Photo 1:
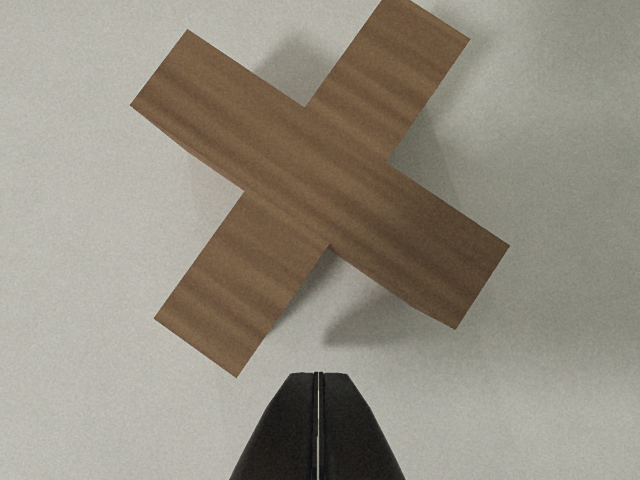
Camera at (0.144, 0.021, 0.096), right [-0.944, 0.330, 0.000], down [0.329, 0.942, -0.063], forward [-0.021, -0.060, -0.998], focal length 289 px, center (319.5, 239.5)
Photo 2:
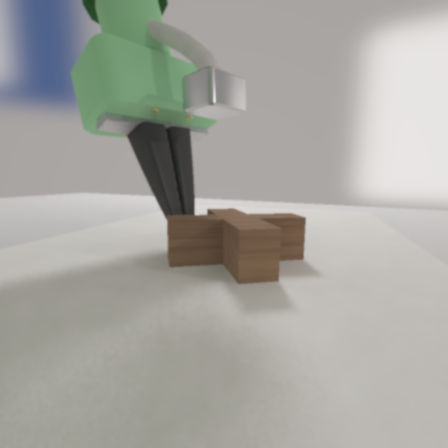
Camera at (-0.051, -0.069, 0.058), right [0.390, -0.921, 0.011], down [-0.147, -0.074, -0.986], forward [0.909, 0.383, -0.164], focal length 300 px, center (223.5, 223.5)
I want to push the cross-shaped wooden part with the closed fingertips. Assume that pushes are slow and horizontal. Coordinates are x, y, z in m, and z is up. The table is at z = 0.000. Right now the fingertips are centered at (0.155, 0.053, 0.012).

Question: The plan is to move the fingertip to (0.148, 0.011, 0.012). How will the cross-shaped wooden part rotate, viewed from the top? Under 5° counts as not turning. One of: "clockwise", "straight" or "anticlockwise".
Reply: clockwise

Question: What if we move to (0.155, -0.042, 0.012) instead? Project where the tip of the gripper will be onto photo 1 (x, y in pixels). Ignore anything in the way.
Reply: (215, 74)
